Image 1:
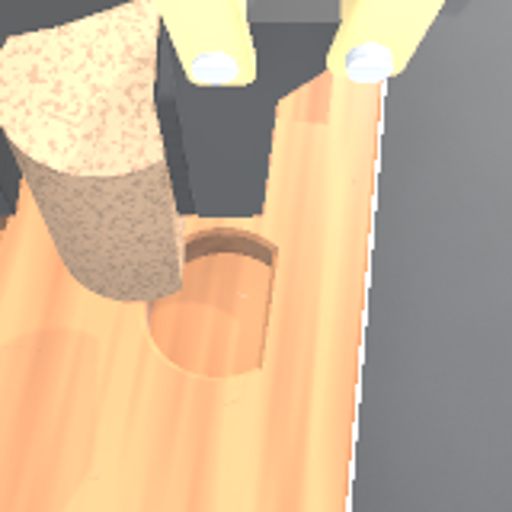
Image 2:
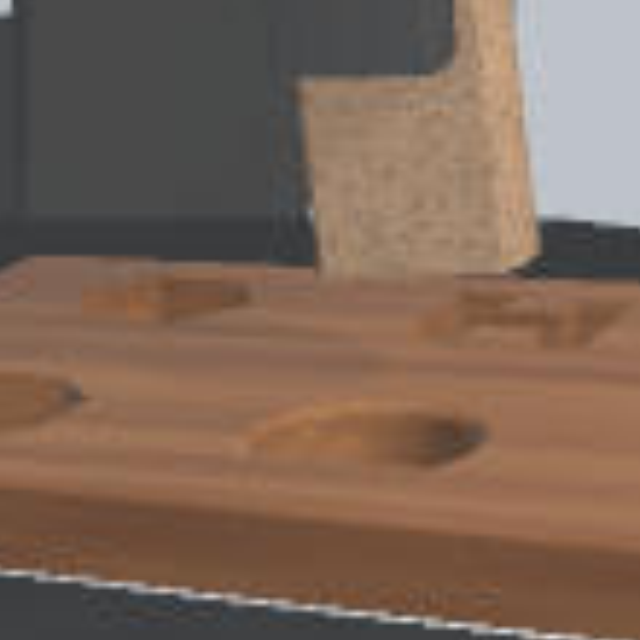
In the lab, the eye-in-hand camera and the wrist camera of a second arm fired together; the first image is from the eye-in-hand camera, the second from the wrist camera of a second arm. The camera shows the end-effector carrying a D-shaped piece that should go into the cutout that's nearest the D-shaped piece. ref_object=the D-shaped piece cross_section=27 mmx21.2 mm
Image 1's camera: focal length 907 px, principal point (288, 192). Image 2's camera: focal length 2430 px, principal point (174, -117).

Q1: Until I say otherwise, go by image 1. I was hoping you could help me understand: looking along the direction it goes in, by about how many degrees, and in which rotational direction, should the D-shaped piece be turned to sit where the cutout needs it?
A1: 7.5° clockwise
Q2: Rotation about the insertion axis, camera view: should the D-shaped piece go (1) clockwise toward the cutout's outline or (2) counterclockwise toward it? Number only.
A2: 1
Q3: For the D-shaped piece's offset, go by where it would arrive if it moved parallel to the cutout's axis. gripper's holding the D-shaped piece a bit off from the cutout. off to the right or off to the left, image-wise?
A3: to the left
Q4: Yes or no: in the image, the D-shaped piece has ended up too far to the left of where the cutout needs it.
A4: Yes
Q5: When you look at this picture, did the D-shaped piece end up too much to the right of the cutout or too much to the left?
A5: left
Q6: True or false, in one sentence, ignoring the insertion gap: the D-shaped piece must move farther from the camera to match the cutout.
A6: False, it must not move farther from the camera.
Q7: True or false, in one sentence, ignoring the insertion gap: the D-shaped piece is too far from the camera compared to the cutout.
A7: True, it is too far from the camera.
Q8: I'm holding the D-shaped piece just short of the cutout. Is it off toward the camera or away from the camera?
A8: It's off away from the camera.
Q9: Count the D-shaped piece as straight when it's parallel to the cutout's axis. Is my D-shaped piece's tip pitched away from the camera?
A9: Yes.
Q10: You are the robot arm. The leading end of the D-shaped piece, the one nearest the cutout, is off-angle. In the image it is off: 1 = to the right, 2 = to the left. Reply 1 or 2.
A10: 2
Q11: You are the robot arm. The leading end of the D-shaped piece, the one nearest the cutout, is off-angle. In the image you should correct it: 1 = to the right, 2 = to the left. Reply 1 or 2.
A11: 1
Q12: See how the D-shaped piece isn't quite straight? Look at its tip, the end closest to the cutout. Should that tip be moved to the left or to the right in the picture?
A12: Right
